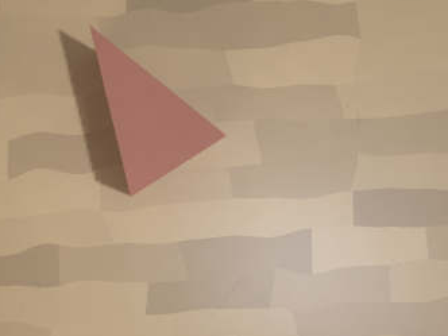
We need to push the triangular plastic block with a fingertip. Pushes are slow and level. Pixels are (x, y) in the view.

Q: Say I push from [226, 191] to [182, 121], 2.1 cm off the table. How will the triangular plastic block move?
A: It slides, and turns counterclockwise by about 15° (seen from above).
